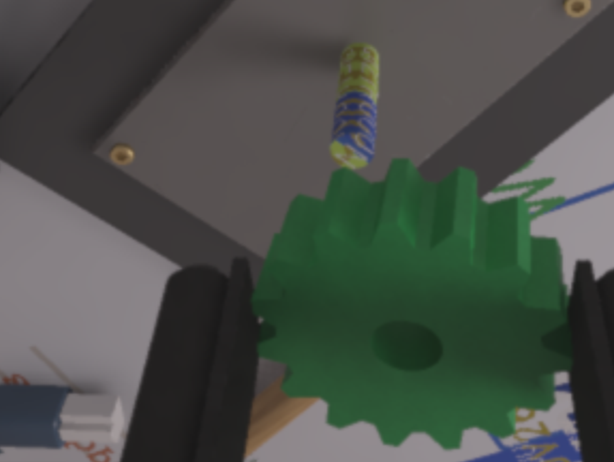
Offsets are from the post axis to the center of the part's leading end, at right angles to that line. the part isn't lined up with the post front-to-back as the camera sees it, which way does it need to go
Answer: back, away from the camera
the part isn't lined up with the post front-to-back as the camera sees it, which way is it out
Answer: forward, toward the camera
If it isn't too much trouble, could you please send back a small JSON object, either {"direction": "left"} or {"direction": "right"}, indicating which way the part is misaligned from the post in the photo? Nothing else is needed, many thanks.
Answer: {"direction": "right"}
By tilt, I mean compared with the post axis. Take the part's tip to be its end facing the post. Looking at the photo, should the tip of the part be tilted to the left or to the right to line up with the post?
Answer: To the left.
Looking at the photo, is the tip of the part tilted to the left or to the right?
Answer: To the right.
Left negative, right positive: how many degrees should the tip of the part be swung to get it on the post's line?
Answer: -7°
